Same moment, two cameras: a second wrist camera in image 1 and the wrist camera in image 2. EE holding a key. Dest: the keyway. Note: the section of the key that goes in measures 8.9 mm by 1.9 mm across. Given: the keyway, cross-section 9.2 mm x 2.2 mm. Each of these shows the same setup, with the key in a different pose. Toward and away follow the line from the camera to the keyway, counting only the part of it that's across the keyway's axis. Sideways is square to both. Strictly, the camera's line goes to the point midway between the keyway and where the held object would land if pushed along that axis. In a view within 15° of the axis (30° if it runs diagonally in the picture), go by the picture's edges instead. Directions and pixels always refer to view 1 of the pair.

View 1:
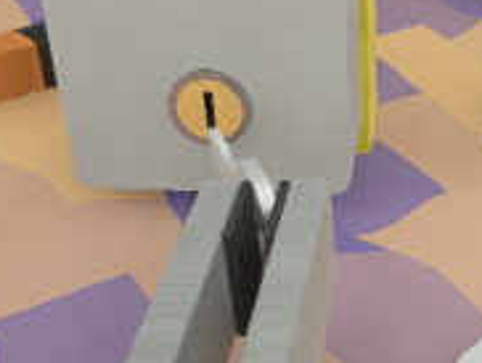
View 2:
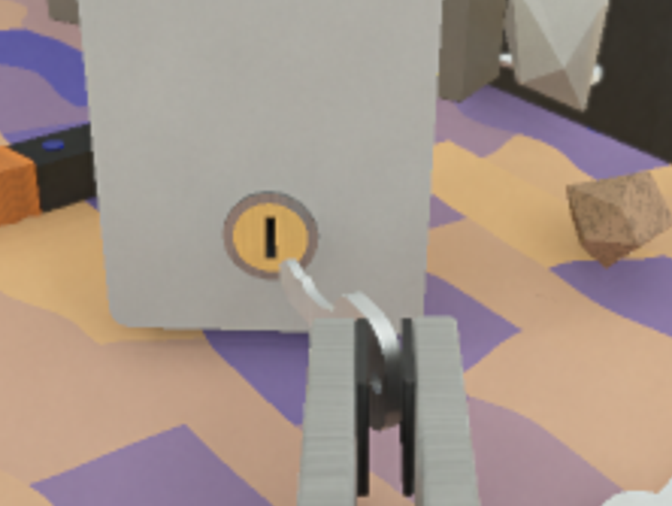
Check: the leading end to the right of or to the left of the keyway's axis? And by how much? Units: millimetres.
right, 3 mm
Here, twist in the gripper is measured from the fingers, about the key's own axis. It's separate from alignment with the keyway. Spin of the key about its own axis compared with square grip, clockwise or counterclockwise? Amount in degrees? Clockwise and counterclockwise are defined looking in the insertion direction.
0°
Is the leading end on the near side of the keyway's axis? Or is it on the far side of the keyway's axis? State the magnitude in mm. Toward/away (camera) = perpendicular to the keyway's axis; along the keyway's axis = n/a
near side, 2 mm
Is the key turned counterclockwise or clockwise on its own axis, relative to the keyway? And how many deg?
counterclockwise, 2°
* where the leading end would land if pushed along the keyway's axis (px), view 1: [225, 109]
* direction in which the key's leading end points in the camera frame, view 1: [-0.44, -0.48, 0.76]

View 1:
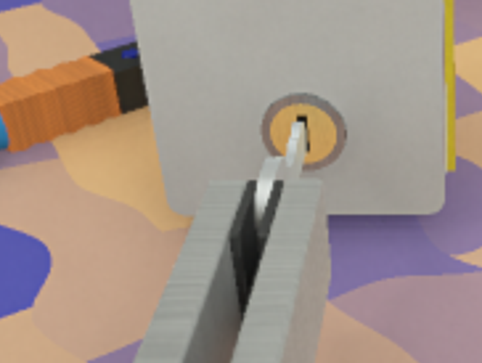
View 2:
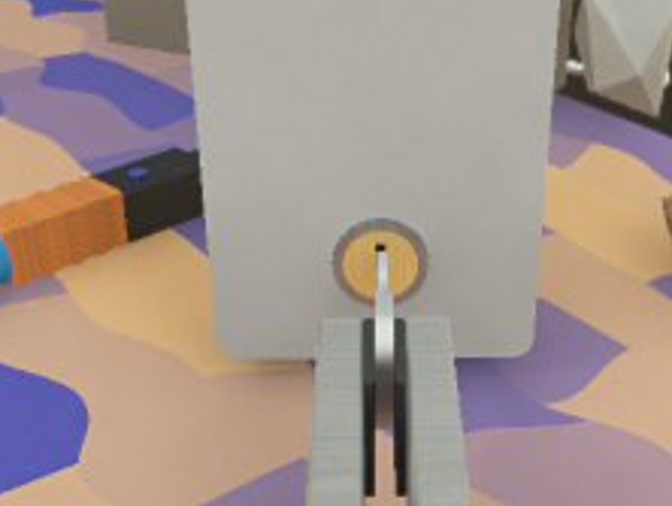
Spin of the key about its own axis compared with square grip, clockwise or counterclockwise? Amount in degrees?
0°
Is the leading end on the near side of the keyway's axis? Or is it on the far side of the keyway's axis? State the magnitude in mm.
near side, 3 mm
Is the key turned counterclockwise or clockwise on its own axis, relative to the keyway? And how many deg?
0°
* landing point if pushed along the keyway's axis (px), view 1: [303, 121]
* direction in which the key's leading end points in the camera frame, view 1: [-0.01, -0.53, 0.85]

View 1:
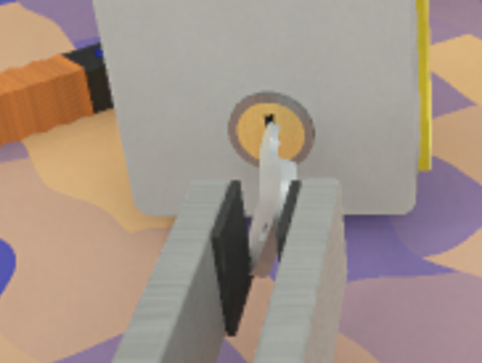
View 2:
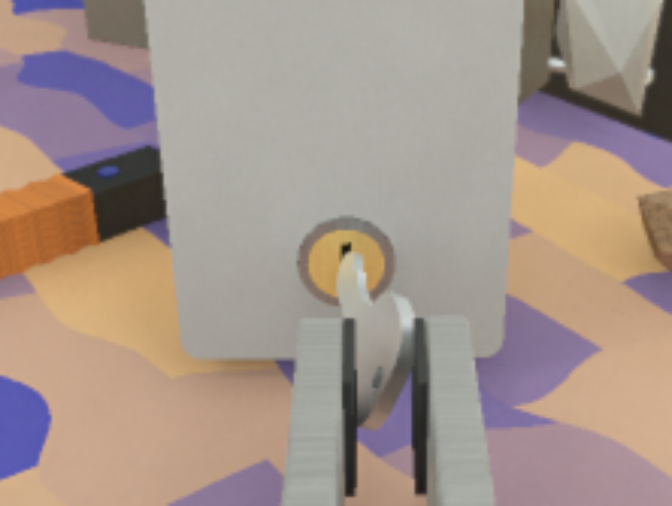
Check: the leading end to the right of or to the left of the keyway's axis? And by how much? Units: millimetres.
0 mm
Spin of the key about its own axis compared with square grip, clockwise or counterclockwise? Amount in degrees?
clockwise, 24°
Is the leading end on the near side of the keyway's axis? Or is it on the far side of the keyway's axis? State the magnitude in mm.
near side, 1 mm
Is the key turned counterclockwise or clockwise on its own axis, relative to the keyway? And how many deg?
clockwise, 24°
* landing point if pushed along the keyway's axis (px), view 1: [270, 127]
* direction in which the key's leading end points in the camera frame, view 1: [-0.18, -0.52, 0.83]
